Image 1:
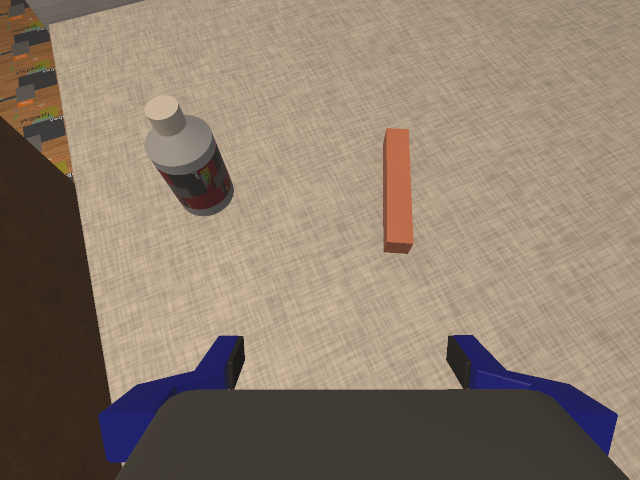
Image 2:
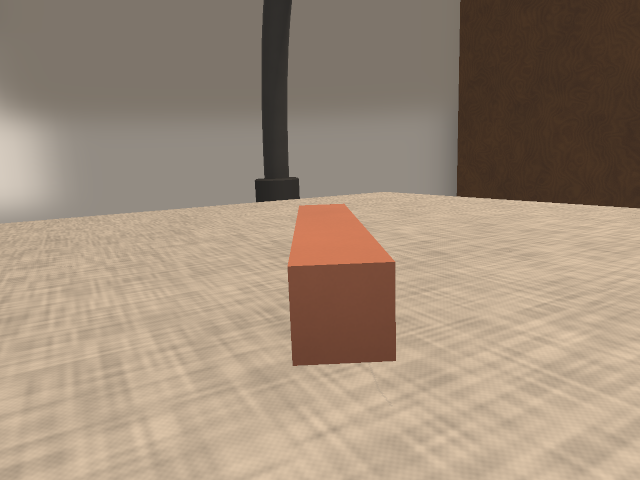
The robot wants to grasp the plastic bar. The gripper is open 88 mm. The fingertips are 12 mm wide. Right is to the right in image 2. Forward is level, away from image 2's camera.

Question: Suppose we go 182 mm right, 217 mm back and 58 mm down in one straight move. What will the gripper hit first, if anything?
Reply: Nothing
